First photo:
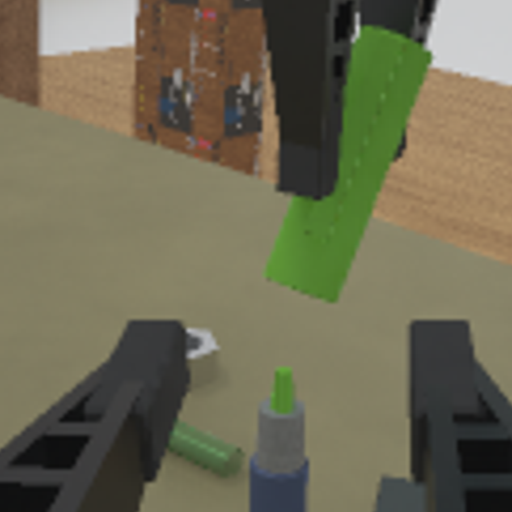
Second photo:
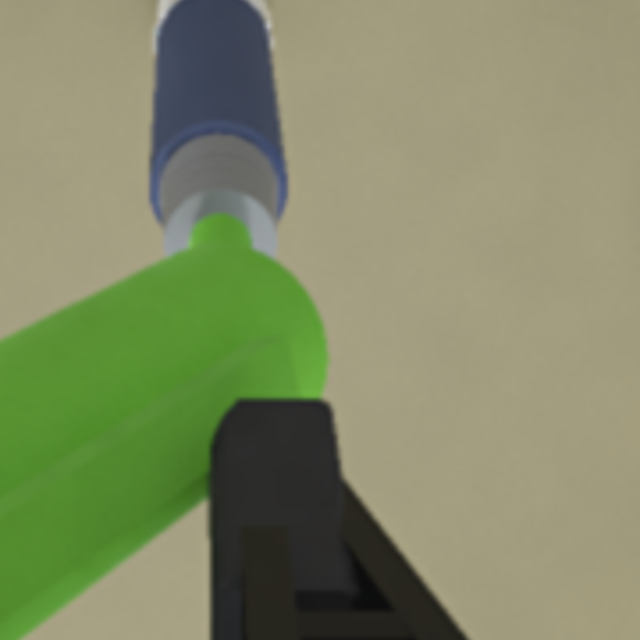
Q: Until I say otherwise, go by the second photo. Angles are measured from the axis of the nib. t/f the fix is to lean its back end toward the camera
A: false
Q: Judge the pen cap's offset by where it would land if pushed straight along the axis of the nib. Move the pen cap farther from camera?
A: Yes
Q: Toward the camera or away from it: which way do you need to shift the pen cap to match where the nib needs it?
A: Away
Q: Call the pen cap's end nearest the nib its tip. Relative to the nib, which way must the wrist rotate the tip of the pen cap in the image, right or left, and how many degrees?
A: Left, 25.3 degrees
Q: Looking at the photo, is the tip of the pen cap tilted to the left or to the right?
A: To the right.
